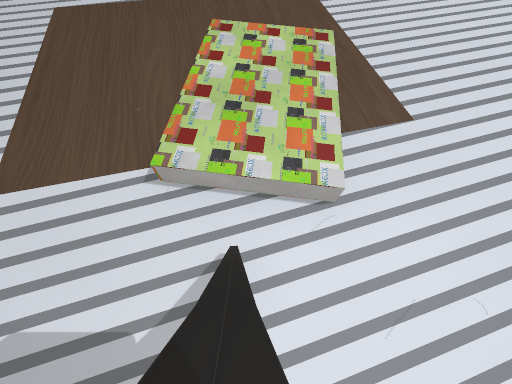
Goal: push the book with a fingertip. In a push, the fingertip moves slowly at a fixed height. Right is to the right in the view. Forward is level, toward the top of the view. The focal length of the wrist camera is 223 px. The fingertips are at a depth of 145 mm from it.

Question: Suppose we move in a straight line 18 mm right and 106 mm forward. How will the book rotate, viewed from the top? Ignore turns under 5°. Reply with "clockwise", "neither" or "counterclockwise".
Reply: neither
